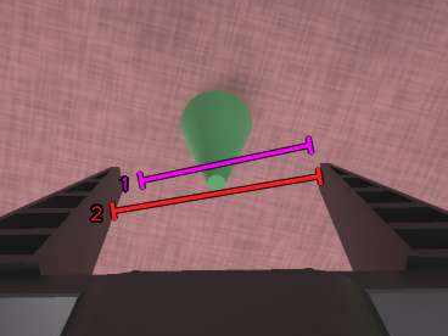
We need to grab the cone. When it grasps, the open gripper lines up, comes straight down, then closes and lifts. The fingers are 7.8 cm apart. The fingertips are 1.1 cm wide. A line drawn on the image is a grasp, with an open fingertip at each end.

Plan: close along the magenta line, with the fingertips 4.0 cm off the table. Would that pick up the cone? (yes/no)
yes
